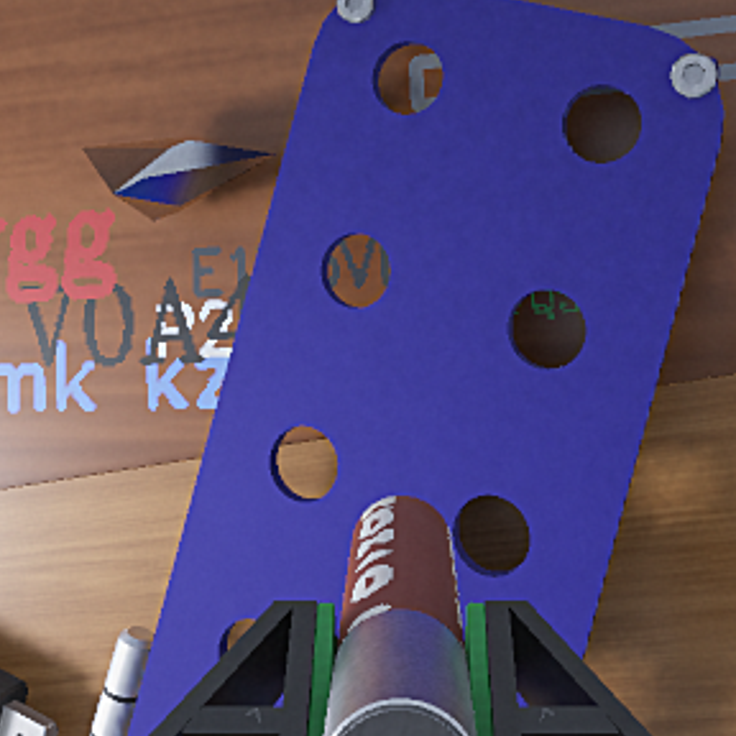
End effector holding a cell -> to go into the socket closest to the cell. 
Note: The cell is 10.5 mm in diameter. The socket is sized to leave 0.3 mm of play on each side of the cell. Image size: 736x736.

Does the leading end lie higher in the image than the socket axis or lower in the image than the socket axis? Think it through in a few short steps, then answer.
Leading end at (401, 544), socket at (491, 535)
Gap along the axis ≈ 39.3 mm
Pushed straight in, it lands at (492, 475)
Its miss has a component of 60.2 px up in the image
Scale that way ≈ 7.37 px/mm
Offset = 60.2 / 7.37 = 8.2 mm
=> higher
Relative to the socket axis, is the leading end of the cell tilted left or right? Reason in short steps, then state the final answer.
Leading end at (401, 544)
30 mm back along its center line: (400, 680)
If it were straight, that would be at (278, 638)
The difference has a component of 115.2 px right
At about 12.06 px/mm, that's 115.2 / 12.06 = 9.6 mm
Its rear end leans asin(9.6 / 30) = 19° that way, so its leading end points left
=> left
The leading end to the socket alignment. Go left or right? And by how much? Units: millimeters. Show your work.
Leading end at (401, 544), socket at (491, 535)
Gap along the axis ≈ 39.3 mm
Pushed straight in, it lands at (492, 475)
Its miss has a component of 2.0 px right
Scale that way ≈ 7.01 px/mm
Offset = 2.0 / 7.01 = 0.3 mm
=> 0.3 mm left
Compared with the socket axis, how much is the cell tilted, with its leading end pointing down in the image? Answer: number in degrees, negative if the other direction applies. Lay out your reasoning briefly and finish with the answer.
Leading end at (401, 544)
30 mm back along its center line: (400, 680)
If it were straight, that would be at (278, 638)
The difference has a component of 35.2 px down in the image
At about 13.4 px/mm, that's 35.2 / 13.4 = 2.6 mm
Its rear end leans asin(2.6 / 30) = 5° that way, so its leading end points up in the image
=> -5
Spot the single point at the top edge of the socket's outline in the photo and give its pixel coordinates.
(490, 495)
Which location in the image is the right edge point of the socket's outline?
(530, 539)
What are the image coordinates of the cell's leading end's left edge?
(353, 545)
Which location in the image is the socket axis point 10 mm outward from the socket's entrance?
(472, 553)
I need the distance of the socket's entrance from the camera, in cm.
15.8 cm
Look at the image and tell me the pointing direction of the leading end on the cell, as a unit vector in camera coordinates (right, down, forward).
[0.00, 0.01, 1.00]
